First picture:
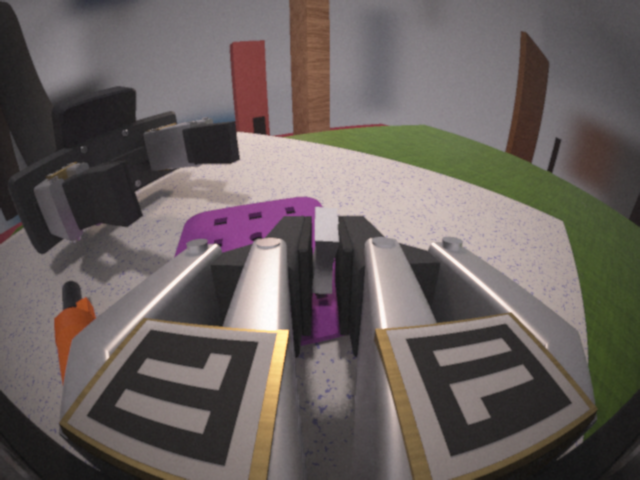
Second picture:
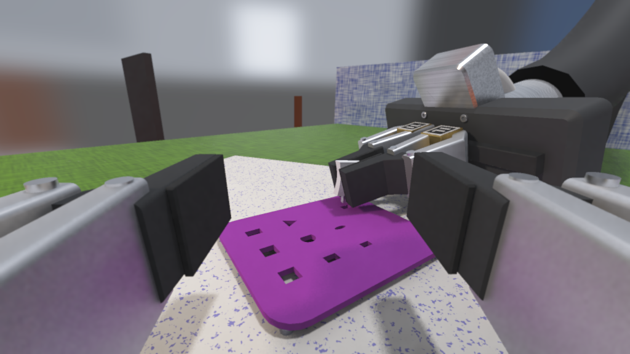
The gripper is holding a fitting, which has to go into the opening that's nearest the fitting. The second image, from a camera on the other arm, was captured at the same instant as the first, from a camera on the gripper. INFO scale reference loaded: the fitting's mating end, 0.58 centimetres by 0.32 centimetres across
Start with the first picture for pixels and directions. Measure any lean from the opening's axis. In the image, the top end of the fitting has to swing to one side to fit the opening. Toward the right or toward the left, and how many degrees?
Toward the left, 4°
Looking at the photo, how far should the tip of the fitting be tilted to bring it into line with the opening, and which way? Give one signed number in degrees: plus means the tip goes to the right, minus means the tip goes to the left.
4°
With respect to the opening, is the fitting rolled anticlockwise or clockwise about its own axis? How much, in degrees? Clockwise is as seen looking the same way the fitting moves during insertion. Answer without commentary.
clockwise, 15 degrees
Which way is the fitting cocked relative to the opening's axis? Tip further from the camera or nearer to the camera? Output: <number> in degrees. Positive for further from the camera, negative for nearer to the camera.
+4
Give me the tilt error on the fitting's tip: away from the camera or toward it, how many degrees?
Away from the camera, 4°
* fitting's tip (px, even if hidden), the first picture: (320, 285)
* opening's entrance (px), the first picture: (319, 291)
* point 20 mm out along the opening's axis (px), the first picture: (319, 247)
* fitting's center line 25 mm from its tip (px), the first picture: (326, 228)
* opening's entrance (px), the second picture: (345, 206)
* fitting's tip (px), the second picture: (345, 202)
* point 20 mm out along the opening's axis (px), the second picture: (347, 177)
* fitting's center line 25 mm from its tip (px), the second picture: (349, 164)
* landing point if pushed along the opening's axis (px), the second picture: (345, 206)
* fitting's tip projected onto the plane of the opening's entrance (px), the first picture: (320, 291)
